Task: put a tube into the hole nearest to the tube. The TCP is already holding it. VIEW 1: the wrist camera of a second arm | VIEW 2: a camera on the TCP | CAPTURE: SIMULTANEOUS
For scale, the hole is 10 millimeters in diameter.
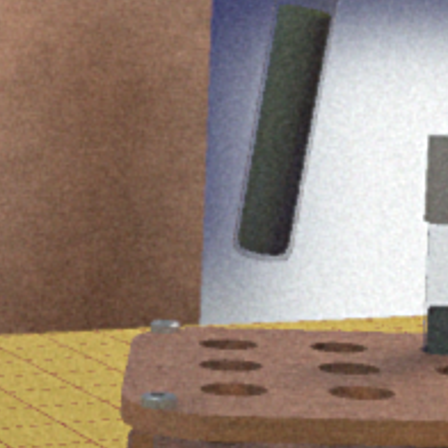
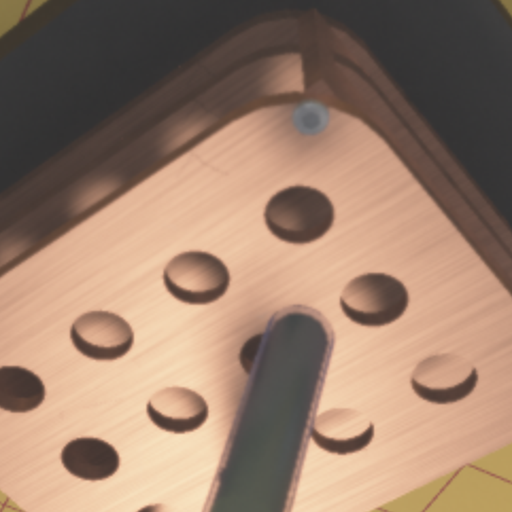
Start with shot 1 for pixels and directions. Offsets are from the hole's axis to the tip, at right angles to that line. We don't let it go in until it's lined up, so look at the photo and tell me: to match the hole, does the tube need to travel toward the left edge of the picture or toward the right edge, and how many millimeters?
Toward the left edge, 3.3 mm

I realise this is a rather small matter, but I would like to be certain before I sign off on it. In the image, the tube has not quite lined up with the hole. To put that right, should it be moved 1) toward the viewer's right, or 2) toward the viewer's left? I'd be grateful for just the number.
2

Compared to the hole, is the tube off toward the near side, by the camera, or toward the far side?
Toward the far side, 4.3 mm.

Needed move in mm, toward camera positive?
4.3 mm

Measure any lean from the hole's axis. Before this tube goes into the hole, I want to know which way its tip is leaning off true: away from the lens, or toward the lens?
Away from the lens

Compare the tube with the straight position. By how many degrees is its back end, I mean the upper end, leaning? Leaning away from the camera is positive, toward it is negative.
-9.5°

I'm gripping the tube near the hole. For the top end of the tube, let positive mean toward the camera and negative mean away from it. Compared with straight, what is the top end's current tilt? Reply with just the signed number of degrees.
9.5

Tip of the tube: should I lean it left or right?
Right.

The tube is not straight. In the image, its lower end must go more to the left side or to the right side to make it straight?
right

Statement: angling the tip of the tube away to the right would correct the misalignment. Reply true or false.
true
